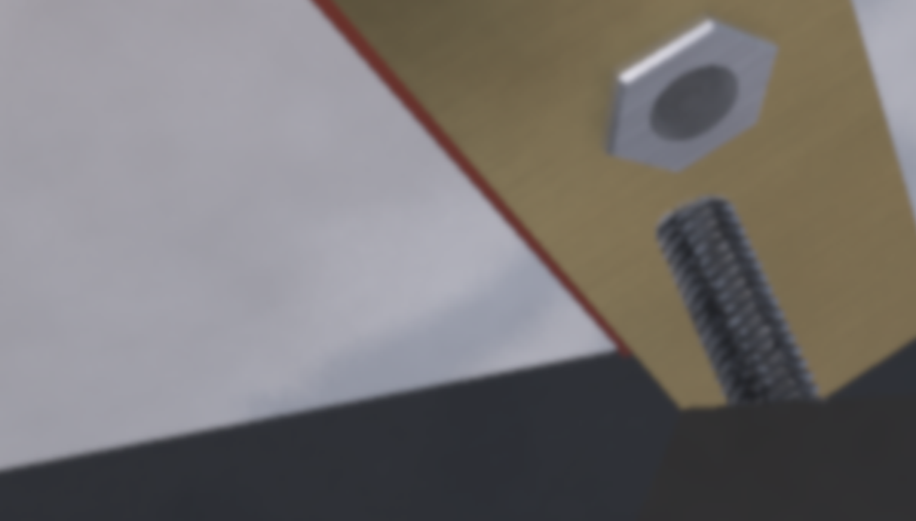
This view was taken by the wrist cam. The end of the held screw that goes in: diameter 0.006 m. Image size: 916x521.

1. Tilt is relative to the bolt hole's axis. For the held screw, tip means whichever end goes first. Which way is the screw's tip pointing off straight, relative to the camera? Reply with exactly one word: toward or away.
toward
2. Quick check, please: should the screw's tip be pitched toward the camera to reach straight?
No
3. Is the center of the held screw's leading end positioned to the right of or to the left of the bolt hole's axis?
Left
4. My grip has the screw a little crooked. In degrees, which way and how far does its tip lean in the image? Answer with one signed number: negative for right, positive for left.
-8°
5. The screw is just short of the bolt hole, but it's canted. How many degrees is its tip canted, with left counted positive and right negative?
-8°
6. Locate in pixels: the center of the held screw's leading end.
(693, 218)
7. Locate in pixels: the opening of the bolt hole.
(694, 104)
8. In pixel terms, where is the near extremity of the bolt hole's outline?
(677, 76)
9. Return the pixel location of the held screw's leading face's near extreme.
(680, 202)
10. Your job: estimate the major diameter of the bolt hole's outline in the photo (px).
100 px
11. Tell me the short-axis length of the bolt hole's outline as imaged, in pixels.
62 px
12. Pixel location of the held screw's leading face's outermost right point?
(730, 199)
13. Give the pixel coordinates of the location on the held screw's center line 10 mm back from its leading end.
(747, 341)
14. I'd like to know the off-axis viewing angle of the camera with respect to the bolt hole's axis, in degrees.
52°
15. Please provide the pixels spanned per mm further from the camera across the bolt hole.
8.4
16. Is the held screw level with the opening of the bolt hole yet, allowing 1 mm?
No
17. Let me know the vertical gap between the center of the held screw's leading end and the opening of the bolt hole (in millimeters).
9.2 mm
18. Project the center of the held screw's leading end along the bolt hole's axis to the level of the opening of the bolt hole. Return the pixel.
(635, 131)
